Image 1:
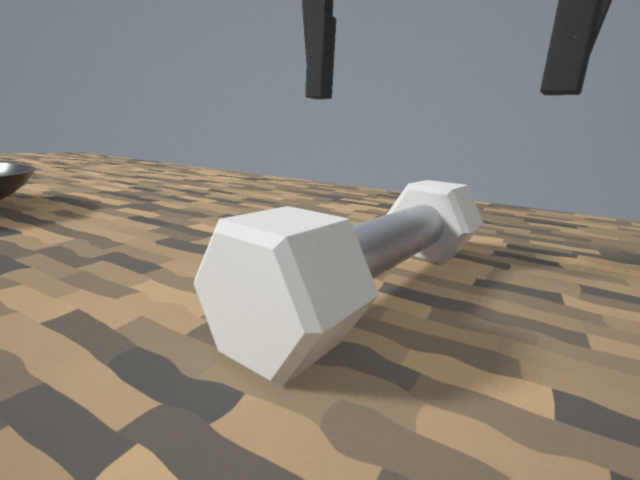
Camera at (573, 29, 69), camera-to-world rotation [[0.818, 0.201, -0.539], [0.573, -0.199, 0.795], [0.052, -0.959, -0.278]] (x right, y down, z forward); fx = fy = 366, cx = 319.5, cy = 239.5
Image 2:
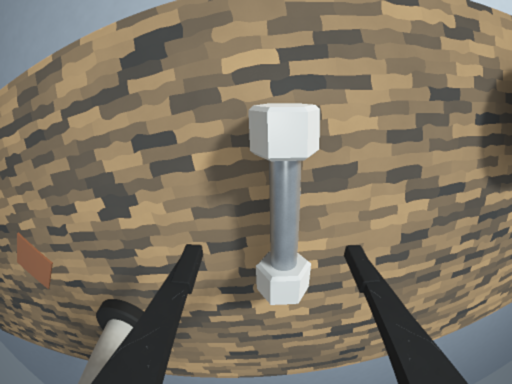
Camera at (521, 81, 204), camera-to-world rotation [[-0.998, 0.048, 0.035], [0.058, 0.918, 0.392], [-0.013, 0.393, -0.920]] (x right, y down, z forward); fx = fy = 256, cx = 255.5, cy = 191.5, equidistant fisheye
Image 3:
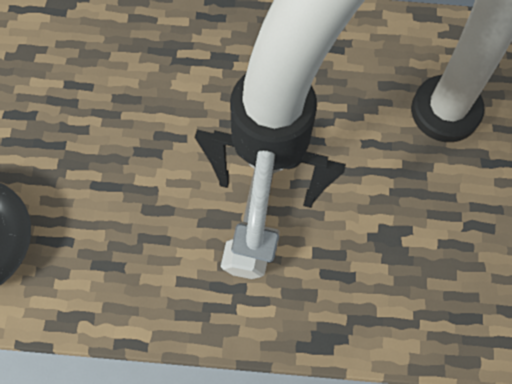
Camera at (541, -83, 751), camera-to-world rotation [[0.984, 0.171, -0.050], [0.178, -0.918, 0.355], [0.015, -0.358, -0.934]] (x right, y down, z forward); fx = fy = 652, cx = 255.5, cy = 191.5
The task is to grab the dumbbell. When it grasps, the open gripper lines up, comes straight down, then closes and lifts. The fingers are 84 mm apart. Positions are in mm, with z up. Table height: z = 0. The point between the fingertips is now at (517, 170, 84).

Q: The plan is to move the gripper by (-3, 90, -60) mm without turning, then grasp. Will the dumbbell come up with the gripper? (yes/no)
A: no
